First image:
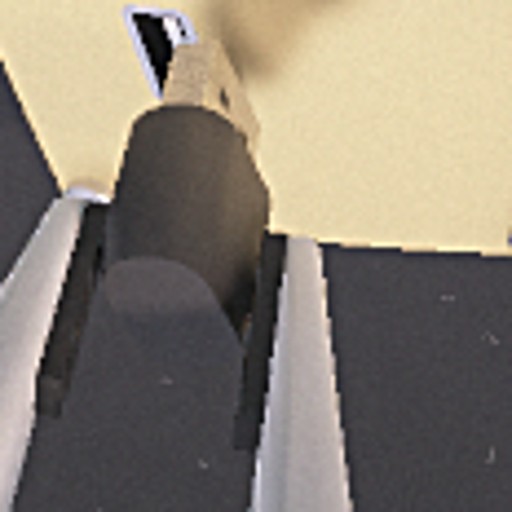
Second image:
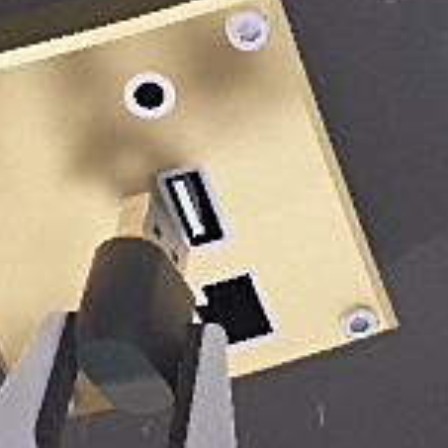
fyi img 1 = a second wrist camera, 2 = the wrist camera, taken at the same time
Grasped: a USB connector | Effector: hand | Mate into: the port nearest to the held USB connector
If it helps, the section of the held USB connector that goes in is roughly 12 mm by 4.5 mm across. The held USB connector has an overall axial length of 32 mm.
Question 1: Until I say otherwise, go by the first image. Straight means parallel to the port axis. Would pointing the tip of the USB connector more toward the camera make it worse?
No
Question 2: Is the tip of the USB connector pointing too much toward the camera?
No
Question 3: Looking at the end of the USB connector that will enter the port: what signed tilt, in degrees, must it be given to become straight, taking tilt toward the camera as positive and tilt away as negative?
12.2°
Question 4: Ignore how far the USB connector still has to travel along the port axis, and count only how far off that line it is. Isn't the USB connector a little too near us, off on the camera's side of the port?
Yes
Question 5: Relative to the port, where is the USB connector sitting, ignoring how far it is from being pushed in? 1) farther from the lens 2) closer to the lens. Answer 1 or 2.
2
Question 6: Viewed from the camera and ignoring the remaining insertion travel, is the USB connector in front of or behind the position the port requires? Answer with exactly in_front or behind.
in_front
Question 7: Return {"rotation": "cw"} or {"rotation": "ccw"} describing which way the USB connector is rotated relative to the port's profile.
{"rotation": "ccw"}
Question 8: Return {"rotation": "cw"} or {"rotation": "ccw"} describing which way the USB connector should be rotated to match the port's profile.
{"rotation": "cw"}
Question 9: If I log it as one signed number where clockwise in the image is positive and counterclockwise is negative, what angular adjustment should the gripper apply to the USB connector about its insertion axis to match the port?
8.0°
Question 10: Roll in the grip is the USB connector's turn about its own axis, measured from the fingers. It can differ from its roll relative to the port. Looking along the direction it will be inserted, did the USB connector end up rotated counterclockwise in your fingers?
Yes
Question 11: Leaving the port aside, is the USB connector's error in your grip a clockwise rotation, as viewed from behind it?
No
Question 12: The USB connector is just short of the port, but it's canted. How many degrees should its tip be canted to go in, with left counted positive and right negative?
-7.1°
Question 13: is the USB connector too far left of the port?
no
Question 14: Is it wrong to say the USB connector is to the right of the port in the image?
No
